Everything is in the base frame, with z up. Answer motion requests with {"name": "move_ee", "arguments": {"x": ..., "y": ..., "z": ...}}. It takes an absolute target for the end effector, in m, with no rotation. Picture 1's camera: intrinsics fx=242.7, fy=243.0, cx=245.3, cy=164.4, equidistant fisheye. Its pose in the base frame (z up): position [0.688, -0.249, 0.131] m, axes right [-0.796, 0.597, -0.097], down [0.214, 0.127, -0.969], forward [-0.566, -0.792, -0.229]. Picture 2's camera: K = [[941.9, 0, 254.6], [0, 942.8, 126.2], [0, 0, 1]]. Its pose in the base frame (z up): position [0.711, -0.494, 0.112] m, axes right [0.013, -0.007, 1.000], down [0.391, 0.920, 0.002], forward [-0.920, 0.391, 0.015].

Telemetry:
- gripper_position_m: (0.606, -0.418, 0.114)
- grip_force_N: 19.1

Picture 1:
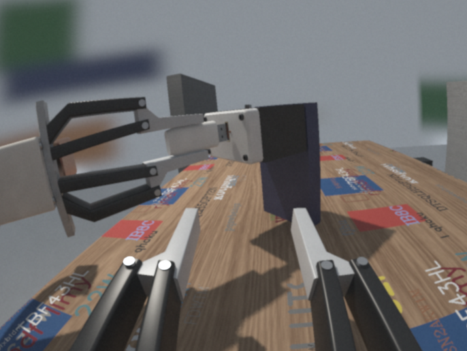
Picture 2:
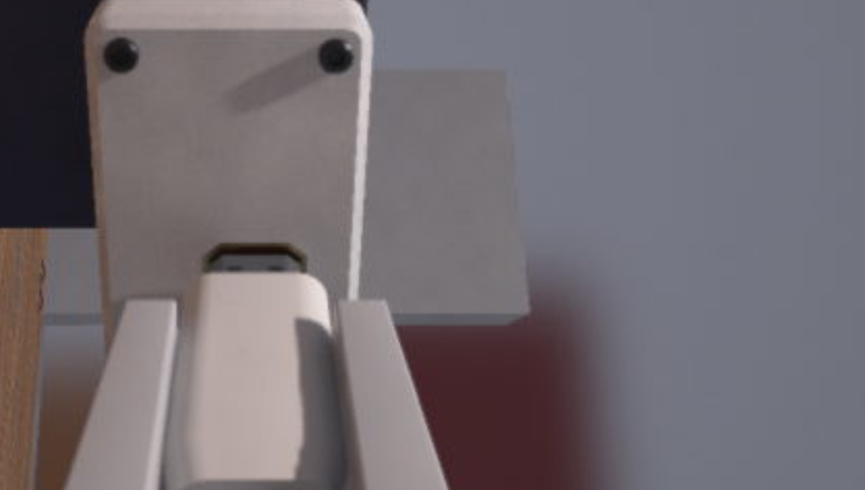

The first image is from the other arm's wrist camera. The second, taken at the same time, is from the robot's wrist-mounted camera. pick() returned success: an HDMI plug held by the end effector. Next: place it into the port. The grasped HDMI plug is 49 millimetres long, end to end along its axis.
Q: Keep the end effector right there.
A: {"name": "move_ee", "arguments": {"x": 0.606, "y": -0.418, "z": 0.114}}

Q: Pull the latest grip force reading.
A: 19.1 N
